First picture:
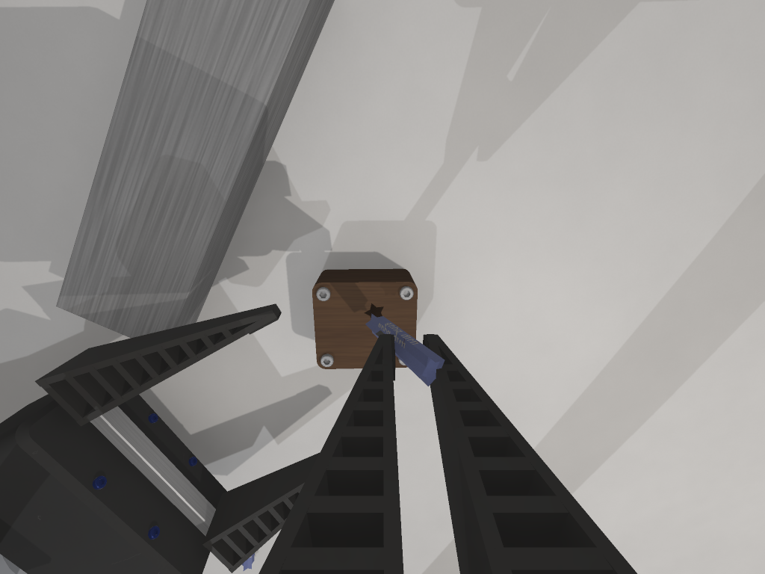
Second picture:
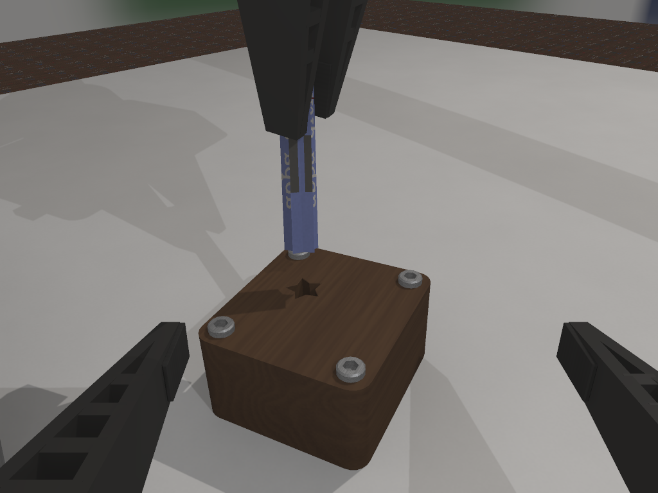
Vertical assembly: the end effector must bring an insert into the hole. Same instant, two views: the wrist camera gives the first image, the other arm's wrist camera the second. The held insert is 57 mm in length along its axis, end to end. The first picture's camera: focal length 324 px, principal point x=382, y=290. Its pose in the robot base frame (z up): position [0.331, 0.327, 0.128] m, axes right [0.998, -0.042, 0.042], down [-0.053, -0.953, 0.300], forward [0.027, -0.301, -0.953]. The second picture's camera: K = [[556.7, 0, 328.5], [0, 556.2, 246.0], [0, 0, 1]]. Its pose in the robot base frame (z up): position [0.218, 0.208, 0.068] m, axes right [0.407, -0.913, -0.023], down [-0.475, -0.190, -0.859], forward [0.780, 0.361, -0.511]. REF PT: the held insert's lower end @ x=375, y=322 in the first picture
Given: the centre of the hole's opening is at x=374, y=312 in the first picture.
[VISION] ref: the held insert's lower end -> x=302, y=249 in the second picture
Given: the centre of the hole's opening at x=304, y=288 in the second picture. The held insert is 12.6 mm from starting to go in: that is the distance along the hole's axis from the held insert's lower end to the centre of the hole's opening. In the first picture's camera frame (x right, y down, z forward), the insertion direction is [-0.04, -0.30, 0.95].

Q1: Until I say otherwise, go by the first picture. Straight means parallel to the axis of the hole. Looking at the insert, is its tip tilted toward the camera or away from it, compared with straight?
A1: away

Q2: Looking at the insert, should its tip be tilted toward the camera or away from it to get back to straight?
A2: toward

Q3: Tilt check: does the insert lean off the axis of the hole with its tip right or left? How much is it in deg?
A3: Left, 16.3 deg

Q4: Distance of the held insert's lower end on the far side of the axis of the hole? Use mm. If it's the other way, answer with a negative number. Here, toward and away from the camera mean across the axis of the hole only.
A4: 0.0
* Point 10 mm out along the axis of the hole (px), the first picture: x=375, y=320
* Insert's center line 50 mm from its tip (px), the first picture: x=422, y=362
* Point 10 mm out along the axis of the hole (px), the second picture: x=302, y=257
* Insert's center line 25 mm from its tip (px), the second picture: x=298, y=155
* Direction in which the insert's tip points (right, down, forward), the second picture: [0.02, 0.97, 0.22]
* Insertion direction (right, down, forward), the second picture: [0.02, 0.86, 0.51]
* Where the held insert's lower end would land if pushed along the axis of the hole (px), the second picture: x=304, y=288
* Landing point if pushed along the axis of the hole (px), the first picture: x=374, y=312
